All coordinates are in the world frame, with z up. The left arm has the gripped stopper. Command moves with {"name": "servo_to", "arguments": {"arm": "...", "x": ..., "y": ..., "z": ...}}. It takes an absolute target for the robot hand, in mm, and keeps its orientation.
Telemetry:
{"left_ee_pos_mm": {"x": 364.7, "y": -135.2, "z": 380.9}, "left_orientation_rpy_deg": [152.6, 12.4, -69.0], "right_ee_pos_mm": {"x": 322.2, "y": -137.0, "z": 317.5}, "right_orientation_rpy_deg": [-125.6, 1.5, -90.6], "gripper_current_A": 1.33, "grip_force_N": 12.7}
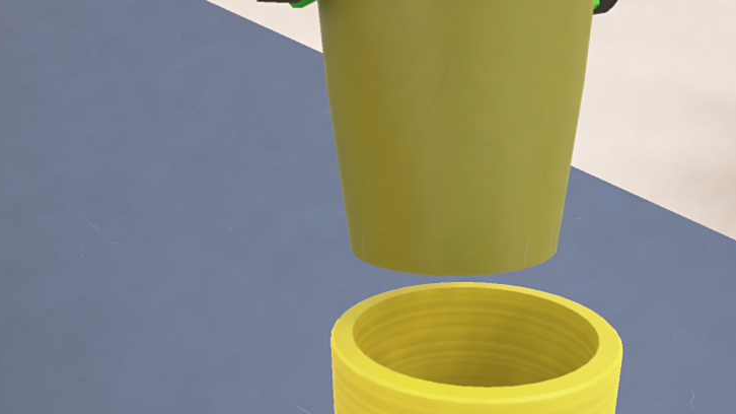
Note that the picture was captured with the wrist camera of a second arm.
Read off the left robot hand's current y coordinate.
-135.2
